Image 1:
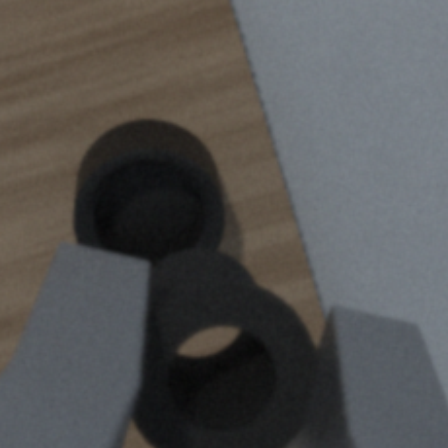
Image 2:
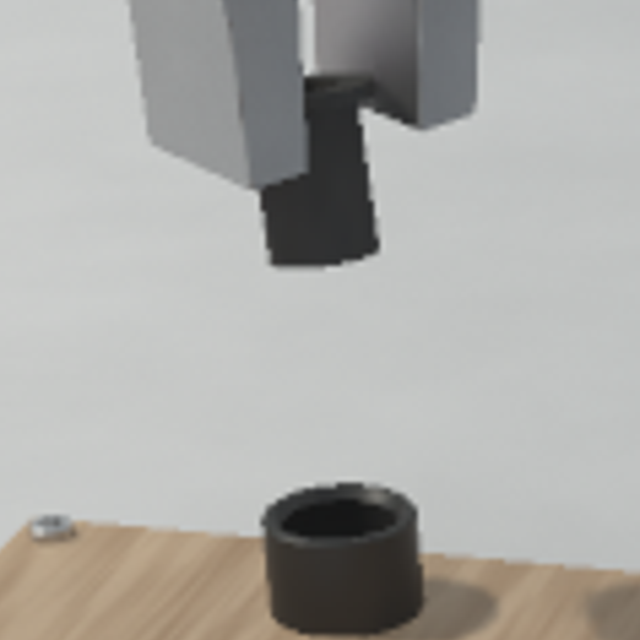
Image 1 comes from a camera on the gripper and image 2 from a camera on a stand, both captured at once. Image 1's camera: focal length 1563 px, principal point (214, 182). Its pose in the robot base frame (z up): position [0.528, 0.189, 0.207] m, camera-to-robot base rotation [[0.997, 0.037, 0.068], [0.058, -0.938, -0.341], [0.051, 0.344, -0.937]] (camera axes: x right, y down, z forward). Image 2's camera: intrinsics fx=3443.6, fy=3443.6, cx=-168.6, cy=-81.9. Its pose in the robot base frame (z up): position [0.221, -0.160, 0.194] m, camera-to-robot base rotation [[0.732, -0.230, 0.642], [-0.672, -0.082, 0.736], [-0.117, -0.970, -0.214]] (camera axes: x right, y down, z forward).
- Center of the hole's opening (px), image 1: (149, 221)
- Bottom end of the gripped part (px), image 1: (197, 310)
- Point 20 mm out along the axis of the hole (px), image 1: (151, 284)
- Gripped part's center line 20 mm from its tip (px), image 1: (220, 372)
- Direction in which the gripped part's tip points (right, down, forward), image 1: [-0.12, -0.23, 0.97]
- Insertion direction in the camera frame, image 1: [-0.05, -0.34, 0.94]
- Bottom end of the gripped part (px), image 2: (324, 255)
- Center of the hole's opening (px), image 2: (338, 512)
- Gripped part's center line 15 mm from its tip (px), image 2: (307, 140)
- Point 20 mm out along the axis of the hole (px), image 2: (325, 365)
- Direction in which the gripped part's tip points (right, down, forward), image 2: [0.16, 0.98, 0.08]
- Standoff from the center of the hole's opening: 32.6 mm
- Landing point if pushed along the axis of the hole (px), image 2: (346, 495)
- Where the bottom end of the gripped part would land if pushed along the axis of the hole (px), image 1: (187, 203)
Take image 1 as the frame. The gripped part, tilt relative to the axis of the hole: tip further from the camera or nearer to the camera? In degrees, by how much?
Further, 7°
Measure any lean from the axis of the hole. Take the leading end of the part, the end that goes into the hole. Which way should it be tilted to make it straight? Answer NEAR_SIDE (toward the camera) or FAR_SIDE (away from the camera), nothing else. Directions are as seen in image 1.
NEAR_SIDE
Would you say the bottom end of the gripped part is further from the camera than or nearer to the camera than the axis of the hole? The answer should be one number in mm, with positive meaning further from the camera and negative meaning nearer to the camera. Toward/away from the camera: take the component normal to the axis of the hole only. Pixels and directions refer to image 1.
-2.1
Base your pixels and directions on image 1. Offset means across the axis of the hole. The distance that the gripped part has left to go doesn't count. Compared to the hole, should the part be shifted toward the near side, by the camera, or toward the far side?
Toward the far side, 2.1 mm.
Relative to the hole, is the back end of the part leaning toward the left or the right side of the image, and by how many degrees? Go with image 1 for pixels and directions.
Toward the right side, 4 degrees
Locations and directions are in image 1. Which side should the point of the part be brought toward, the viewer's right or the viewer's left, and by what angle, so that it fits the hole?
The viewer's right, 4°
